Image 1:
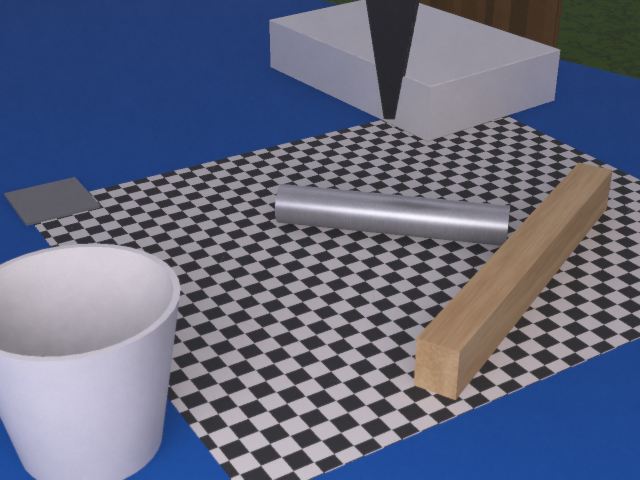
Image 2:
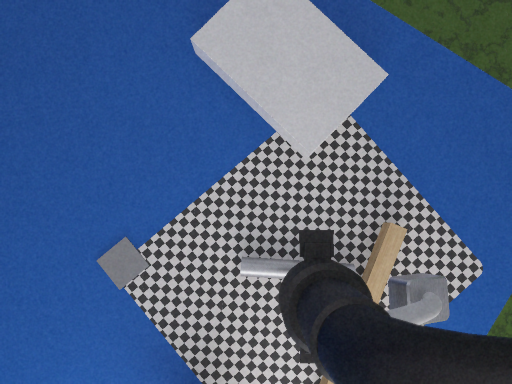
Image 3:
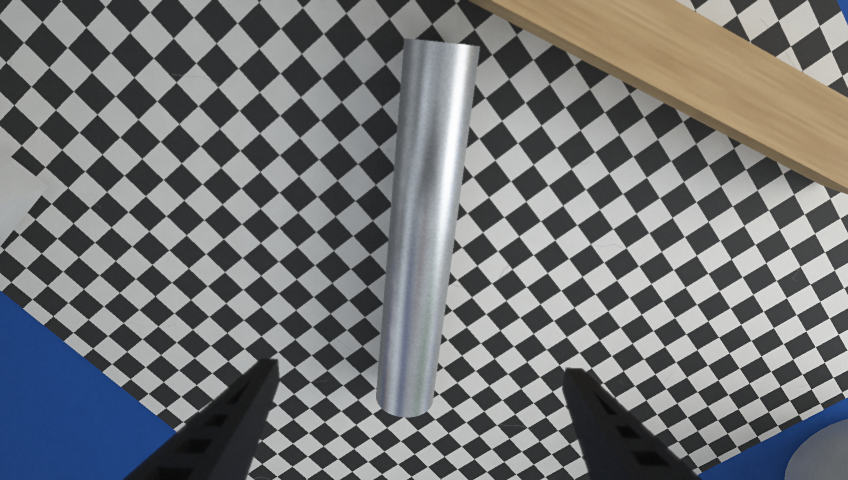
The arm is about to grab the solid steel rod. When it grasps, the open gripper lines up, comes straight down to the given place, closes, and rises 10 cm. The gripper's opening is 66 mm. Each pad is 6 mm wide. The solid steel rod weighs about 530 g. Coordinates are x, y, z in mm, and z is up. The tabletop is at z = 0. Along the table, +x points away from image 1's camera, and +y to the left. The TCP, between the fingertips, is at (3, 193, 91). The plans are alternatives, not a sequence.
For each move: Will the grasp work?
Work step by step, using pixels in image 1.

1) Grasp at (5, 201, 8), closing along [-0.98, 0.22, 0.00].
Open fingertips: (369, 245) and (387, 196)
Their height above the table: 8 mm
Way in: clear.
The fingers overlap it by 17 mm from their tips.
Width at the pads: 24 mm
Once gripped, the pads press on it head-on.
Weight: about 530 g
Center of mass: (391, 214), 8 mm horizontally from the middle of where it's gripped
The pads can hold that.
Answer: Yes.

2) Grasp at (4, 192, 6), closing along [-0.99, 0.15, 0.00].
Open fingertips: (387, 248) and (397, 199)
Their height above the table: 6 mm
Way in: clear.
The fingers overlap it by 19 mm from their tips.
Width at the pads: 24 mm
Once gripped, the pads press on it head-on.
Weight: about 530 g
Center of mass: (391, 214), 1 mm horizontally from the middle of where it's gripped
The pads can hold that.
Answer: Yes.

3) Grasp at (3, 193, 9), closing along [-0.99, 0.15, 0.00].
Open fingertips: (385, 245) and (395, 196)
Their height above the table: 9 mm
Way in: clear.
The fingers overlap it by 16 mm from their tips.
Width at the pads: 24 mm
Once gripped, the pads press on it head-on.
Weight: about 530 g
Center of mass: (391, 214), 0 mm horizontally from the middle of where it's gripped
The pads can hold that.
Answer: Yes.

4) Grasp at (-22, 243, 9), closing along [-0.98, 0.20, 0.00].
Open fingertips: (299, 267) and (321, 214)
Their height above the table: 9 mm
Way in: a finger hits the solid steel rod at (327, 191).
Answer: No.

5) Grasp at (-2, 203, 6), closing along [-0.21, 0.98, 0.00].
Open fingertips: (323, 234) and (427, 223)
Their height above the table: 6 mm
Way in: a finger hits the solid steel rod at (430, 199).
Answer: No.
